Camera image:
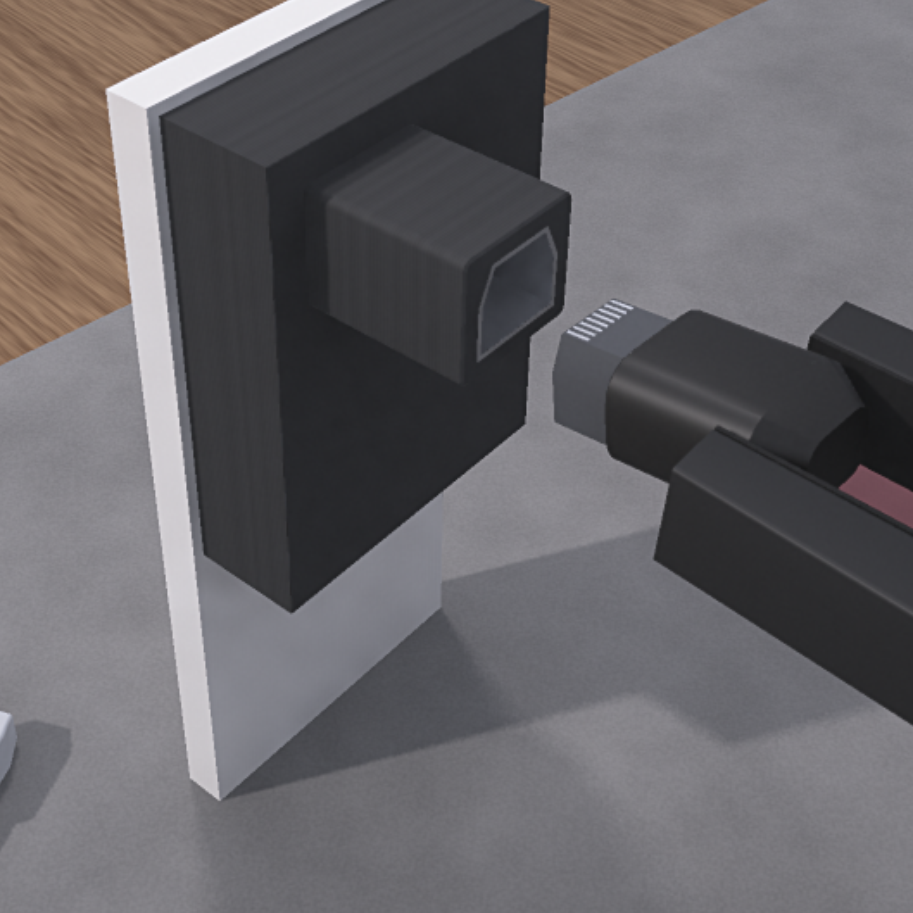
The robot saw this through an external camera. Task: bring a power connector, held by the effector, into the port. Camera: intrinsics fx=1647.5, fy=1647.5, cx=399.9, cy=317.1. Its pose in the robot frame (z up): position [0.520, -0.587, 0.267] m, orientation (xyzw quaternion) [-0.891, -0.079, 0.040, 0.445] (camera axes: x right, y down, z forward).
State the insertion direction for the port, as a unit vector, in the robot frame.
[-0.86, 0.51, 0.00]
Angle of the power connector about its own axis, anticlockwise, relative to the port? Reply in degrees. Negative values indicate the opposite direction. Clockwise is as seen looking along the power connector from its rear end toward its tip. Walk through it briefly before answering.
Across its tip, its midline runs from (586, 314) to (589, 394)
Matched to the port, that would run from (586, 315) to (589, 394)
So it's rolled about 0°
=> 0
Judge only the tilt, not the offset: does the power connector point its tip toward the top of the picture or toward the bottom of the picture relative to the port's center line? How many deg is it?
3° down
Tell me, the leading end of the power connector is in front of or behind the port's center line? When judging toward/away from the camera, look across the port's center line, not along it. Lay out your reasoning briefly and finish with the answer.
Tip at (588, 355), port at (518, 289)
Gap along the axis ≈ 12.4 mm
Pushed straight in, it lands at (514, 319)
Its miss has a component of 10.1 px away from the viewer
Scale that way ≈ 3.43 px/mm
Offset = 10.1 / 3.43 = 2.9 mm
=> behind
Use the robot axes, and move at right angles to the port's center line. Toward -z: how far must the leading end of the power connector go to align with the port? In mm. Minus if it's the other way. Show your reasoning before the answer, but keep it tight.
Move toward the bottom of the picture ≈ -3.8 mm, along [-0.34, -0.58, -0.74]
Move away from the viewer ≈ -2.9 mm, along [0.38, 0.64, -0.67]
z: -3.8 × -0.74 + -2.9 × -0.67 = 4.8 mm
=> -4.8
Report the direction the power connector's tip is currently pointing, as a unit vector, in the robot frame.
[-0.83, 0.55, -0.12]
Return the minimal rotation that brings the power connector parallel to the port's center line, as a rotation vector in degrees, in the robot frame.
[4, 6, 3]
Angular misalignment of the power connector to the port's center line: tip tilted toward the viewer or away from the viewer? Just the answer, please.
away
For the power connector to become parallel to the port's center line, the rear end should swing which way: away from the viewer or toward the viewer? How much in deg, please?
7° away
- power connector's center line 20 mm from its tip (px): (712, 406)
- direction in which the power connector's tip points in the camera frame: [-0.72, -0.31, 0.62]
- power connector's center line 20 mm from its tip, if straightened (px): (715, 418)
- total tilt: 8°
